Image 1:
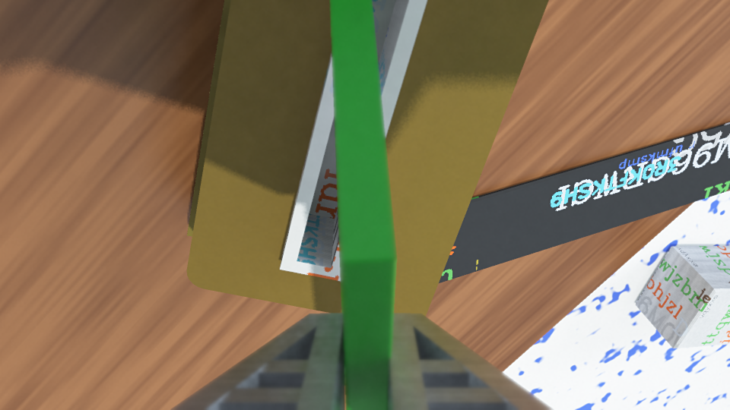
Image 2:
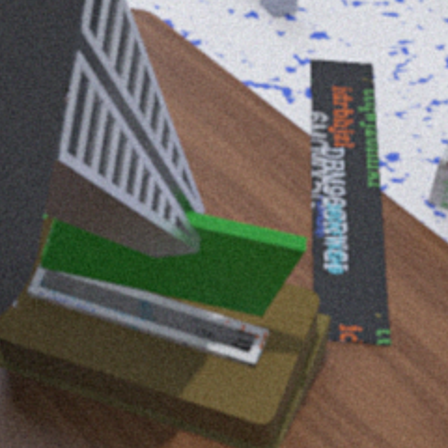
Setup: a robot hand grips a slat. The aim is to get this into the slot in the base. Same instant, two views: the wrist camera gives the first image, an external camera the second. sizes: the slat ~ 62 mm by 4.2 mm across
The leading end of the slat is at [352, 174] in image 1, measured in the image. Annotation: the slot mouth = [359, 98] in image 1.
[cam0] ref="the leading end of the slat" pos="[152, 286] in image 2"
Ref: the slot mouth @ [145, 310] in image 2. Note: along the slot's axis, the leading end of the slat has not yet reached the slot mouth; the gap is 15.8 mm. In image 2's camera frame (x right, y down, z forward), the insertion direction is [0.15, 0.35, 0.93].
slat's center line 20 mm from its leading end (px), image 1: [360, 303]
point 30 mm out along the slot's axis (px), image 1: [356, 217]
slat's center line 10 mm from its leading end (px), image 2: [161, 268]
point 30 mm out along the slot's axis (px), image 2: [137, 257]
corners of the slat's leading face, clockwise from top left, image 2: [42, 255], [263, 304], [262, 317], [39, 268]
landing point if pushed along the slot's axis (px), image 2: [156, 313]
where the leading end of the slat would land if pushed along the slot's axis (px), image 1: [354, 117]

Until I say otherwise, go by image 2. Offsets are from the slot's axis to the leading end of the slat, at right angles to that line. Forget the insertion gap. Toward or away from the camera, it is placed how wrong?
Too much toward the camera

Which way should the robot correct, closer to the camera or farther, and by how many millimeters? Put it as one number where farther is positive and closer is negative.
+1.5 mm

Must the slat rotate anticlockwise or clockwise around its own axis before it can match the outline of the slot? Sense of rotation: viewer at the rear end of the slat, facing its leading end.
clockwise

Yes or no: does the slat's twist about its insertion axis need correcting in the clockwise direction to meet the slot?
Yes

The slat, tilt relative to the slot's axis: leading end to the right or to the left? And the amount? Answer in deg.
17° left

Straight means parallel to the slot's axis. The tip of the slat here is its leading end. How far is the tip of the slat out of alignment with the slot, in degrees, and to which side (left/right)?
17 degrees, left

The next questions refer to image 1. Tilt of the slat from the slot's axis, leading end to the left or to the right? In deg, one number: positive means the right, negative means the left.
-4

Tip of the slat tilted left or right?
Left
